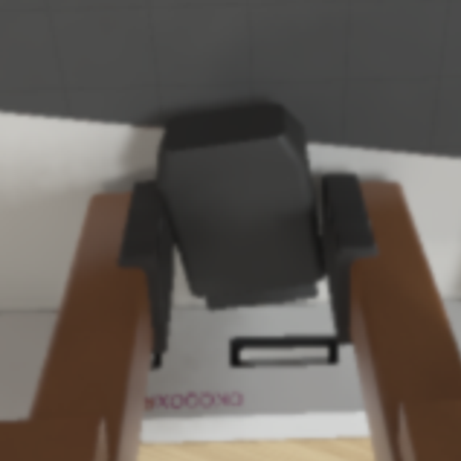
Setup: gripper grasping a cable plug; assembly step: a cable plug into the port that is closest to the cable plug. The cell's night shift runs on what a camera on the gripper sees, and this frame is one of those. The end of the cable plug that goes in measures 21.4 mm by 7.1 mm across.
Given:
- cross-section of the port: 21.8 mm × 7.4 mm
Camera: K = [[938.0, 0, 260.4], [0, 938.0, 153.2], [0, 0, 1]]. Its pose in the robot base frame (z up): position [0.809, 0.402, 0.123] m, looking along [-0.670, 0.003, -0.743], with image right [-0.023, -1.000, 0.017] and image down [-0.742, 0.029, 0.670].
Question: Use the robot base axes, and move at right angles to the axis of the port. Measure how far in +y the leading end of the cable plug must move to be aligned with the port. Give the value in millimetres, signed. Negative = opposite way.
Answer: -3.8

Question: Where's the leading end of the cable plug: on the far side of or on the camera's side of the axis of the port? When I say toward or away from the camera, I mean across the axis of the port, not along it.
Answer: Far side

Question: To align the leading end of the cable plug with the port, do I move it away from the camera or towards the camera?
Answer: Towards

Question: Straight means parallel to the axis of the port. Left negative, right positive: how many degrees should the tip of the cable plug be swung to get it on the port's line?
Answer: -7°

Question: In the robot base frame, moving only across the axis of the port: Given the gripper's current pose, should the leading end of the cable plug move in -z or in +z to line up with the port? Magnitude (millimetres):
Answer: +z, 4.9 mm

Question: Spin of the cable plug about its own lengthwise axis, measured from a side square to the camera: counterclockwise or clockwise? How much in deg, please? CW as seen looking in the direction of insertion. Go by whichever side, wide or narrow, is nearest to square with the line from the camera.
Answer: Clockwise, 8 degrees

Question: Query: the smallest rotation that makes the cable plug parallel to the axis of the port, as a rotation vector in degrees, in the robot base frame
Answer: [0, -1, -7]

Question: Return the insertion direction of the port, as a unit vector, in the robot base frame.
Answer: [-1.00, 0.00, 0.00]

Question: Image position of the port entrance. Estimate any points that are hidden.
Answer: (283, 350)

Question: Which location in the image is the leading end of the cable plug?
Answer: (262, 291)

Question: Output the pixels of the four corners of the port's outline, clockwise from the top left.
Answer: (228, 337), (337, 334), (340, 365), (228, 368)

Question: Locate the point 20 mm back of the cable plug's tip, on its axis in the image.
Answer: (245, 219)

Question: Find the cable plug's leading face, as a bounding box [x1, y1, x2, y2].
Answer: [207, 270, 319, 312]

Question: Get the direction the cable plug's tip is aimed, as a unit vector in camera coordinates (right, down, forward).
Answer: [0.15, 0.74, 0.66]

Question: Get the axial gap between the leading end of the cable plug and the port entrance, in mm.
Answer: 12.4 mm

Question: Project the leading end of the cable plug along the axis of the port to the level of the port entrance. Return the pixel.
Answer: (263, 331)
